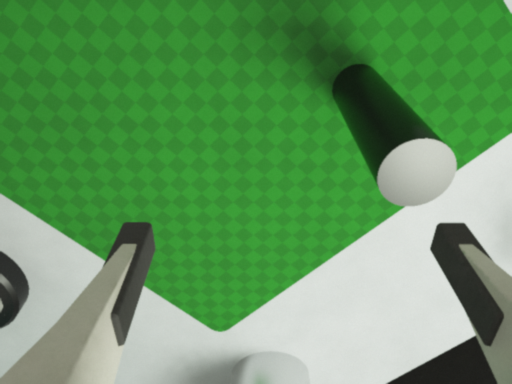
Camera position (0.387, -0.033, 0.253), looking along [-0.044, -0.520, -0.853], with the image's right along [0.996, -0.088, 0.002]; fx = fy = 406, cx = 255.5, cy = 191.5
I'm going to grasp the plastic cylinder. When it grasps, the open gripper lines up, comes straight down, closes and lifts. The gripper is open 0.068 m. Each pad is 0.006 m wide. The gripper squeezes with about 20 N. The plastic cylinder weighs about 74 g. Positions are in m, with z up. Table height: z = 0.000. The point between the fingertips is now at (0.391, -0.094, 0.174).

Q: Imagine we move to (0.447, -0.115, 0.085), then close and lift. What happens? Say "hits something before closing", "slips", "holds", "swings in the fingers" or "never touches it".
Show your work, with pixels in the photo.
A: Open fingertips: (326, 142) and (476, 142)
Their height above the table: 0.085 m
Way in: clear.
The fingers overlap it by 0.027 m from their tips.
Width at the pads: 0.030 m
Once gripped, the pads press on it head-on.
Weight: about 74 g
Center of mass: (379, 121), 0.001 m horizontally from the middle of where it's gripped
The pads can hold that.
Answer: holds

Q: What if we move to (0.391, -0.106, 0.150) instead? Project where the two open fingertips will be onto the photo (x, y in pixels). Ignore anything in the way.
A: (178, 218) and (398, 218)

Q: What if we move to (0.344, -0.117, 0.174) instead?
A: (4, 312) and (248, 312)
